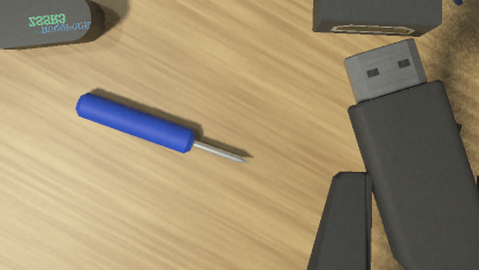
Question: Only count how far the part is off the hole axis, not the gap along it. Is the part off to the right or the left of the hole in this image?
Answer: The right
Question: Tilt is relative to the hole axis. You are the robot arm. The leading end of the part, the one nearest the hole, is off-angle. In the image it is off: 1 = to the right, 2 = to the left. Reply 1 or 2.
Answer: 2
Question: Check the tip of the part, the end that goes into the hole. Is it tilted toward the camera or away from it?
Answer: Toward the camera
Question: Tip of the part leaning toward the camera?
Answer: Yes
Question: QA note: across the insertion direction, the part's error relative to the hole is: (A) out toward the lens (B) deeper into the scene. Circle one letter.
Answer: A
